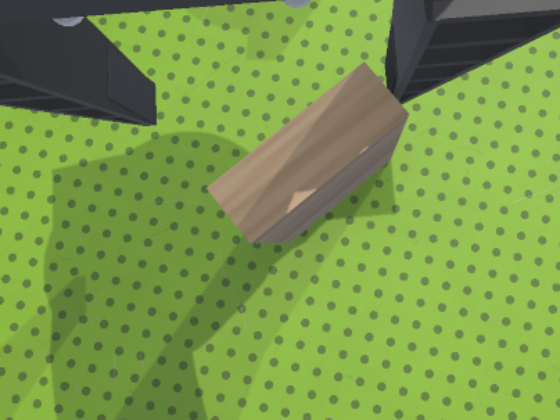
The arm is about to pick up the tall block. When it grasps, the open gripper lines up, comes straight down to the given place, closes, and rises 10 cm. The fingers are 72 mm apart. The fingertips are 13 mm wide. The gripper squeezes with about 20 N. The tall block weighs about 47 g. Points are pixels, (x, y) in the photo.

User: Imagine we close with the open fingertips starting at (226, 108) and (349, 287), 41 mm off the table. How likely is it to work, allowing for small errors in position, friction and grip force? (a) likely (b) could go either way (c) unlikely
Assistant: a
